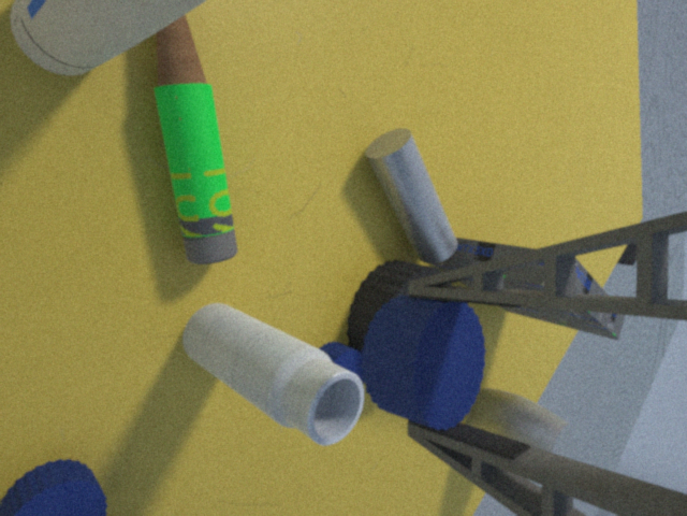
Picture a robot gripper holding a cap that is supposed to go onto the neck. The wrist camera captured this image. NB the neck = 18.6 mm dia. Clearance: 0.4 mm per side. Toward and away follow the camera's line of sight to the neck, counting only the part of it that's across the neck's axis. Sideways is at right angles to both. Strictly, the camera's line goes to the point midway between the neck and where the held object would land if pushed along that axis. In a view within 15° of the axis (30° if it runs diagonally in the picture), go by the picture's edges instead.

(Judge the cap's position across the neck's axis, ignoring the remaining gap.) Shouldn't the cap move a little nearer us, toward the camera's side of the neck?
No

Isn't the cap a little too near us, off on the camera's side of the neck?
Yes

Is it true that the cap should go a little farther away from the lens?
Yes

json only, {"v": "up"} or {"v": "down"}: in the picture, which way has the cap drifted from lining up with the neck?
{"v": "up"}

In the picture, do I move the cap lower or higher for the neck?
Move it lower in the picture.

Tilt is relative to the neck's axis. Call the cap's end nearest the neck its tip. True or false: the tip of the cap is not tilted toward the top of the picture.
True

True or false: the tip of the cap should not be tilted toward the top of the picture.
False
